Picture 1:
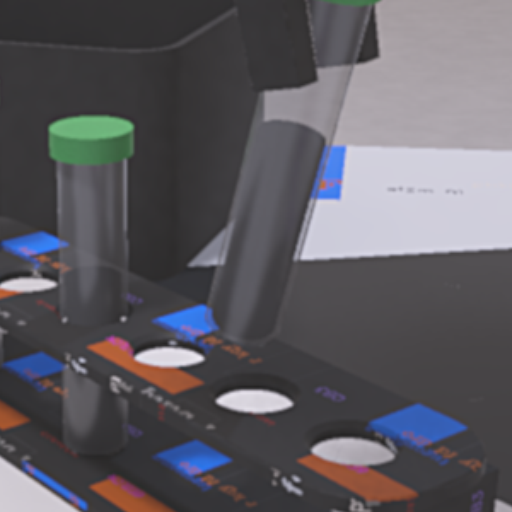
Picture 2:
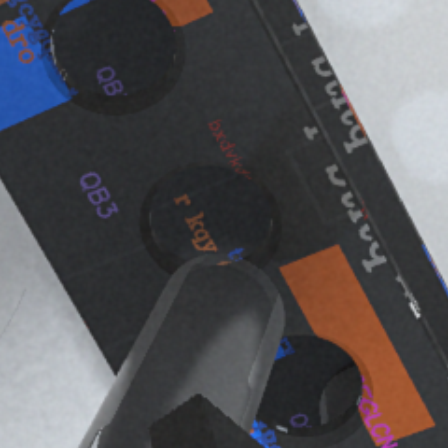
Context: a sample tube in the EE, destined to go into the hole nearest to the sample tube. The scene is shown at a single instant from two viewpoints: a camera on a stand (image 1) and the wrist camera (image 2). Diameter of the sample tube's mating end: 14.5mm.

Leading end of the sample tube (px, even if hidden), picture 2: [223, 310]
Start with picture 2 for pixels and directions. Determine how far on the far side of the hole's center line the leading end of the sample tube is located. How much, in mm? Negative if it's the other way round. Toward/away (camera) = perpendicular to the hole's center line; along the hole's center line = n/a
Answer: 5.2
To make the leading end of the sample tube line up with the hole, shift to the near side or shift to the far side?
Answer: Near side
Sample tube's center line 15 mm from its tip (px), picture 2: [203, 357]
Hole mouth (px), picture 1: [254, 391]
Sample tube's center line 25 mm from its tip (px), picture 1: [271, 213]
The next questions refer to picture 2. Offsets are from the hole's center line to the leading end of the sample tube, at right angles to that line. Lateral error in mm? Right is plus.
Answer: 1.6 mm
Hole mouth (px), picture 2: [210, 224]
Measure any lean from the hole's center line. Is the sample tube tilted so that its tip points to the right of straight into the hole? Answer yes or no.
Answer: yes
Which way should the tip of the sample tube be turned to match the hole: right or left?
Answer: Left
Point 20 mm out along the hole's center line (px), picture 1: [257, 294]
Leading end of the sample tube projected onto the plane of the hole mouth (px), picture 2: [223, 262]
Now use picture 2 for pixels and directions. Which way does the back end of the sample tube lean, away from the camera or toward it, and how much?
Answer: Toward the camera, 11 degrees.
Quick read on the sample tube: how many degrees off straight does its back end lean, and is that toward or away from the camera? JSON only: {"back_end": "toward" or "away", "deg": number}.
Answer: {"back_end": "toward", "deg": 11}
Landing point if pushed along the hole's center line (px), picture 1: [239, 381]
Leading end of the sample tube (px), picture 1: [240, 327]
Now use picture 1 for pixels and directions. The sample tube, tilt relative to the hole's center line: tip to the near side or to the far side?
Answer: Far side
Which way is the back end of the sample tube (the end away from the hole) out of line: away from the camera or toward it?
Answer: Toward it
